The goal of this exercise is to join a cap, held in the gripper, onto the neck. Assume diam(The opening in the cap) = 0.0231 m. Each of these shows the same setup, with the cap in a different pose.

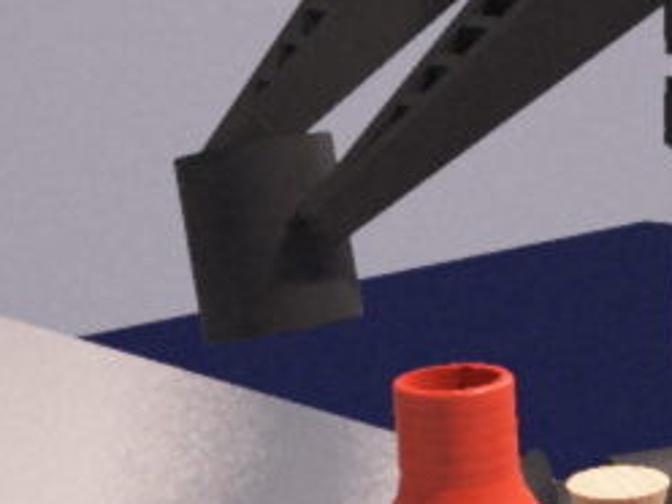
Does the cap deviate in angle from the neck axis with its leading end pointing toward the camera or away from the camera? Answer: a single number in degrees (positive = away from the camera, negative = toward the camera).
-9
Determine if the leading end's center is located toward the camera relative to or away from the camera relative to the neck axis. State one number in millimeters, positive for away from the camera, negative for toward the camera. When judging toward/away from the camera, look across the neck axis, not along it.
-12.1
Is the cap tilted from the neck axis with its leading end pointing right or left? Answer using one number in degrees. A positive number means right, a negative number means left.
+6
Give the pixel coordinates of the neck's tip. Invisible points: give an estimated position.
(452, 378)
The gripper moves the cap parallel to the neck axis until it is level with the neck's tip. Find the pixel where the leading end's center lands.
(290, 409)

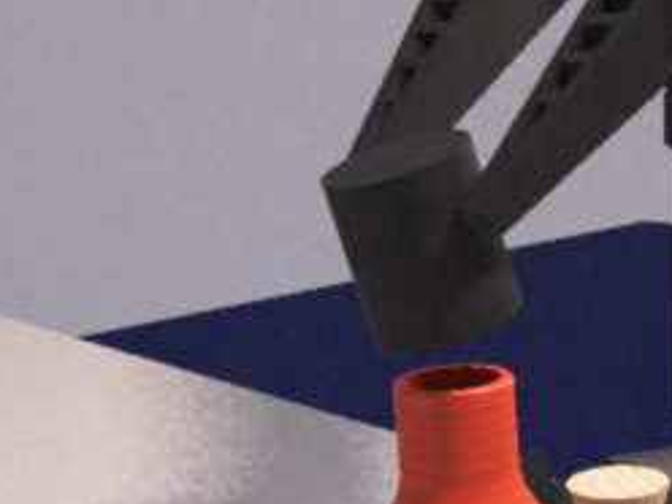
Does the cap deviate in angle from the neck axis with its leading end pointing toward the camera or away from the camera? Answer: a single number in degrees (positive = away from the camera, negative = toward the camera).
+8
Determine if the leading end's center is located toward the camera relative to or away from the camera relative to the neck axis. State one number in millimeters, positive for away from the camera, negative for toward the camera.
+0.1
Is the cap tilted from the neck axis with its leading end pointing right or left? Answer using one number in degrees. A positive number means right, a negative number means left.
+13
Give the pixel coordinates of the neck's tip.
(452, 378)
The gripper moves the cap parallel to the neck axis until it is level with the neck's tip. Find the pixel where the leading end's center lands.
(452, 378)
